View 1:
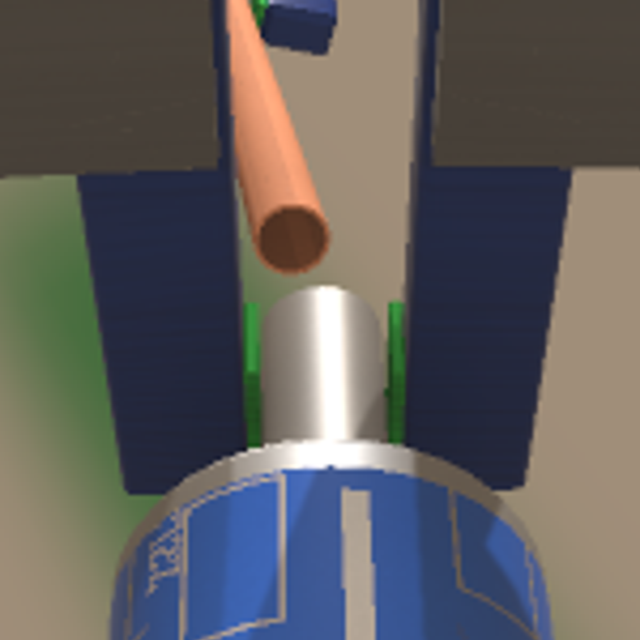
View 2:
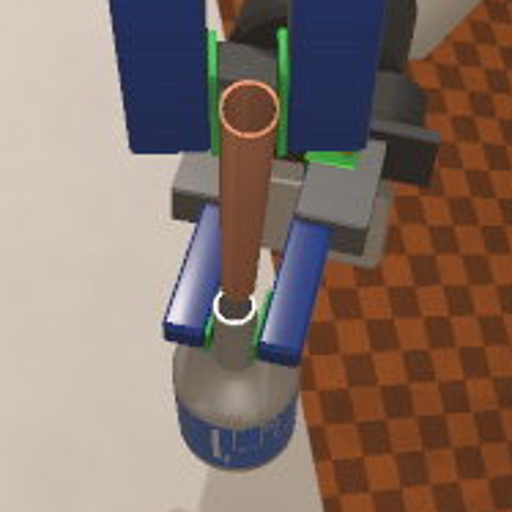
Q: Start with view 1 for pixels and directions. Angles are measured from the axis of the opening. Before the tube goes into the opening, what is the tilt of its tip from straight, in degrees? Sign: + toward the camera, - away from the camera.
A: +17°

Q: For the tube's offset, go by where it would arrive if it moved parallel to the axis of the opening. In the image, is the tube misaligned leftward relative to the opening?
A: Yes

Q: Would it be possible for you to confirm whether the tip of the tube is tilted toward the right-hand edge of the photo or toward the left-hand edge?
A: It is tilted toward the right-hand edge.

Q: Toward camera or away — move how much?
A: 7.9 mm toward the camera.
